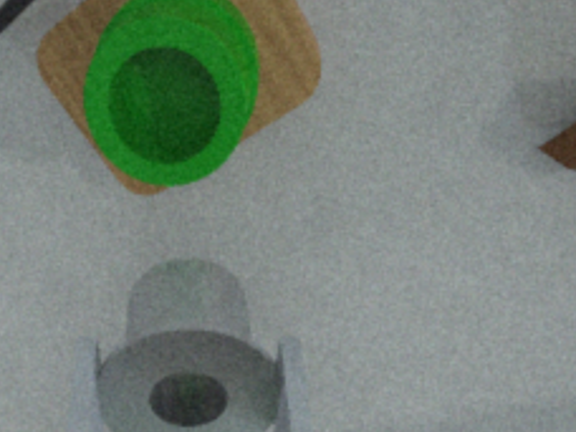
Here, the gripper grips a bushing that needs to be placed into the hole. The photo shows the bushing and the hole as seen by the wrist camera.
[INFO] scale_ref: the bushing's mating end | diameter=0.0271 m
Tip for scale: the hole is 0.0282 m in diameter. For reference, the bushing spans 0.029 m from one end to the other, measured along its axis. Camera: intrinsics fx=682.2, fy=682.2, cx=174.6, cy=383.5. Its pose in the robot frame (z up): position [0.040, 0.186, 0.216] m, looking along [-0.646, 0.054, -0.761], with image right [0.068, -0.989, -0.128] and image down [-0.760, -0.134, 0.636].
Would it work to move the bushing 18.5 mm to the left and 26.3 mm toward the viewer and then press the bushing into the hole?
Not yet. Tilt the bushing's rear end 8° to the left and 3° toward the viewer, pivoting on its leading end. Then make that move, and push it straight in.
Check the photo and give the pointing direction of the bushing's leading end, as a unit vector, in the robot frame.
[0.08, 0.13, -0.99]
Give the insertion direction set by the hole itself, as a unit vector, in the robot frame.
[0.00, 0.00, -1.00]
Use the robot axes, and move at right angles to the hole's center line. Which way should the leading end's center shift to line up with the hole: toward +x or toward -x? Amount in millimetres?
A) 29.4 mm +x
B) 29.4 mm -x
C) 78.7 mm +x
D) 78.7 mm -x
A
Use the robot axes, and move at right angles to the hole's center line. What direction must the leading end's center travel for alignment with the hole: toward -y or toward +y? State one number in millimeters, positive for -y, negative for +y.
-13.0
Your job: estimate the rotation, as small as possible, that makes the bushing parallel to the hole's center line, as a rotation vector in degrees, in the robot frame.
[-7, 5, 0]
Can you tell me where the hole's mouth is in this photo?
[163, 108]
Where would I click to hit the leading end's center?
[187, 308]
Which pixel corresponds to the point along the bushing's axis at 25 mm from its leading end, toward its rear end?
[188, 386]
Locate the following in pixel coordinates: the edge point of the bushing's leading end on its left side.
[128, 296]
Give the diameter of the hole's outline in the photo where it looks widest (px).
119 px
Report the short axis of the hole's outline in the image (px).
112 px
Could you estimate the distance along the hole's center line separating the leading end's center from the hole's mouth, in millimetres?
41.6 mm
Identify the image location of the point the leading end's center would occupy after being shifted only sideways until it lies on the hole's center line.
[134, 176]
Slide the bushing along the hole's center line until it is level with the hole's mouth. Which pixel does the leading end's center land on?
[204, 224]
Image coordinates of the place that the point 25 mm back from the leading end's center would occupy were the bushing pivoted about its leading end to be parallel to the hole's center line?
[173, 378]
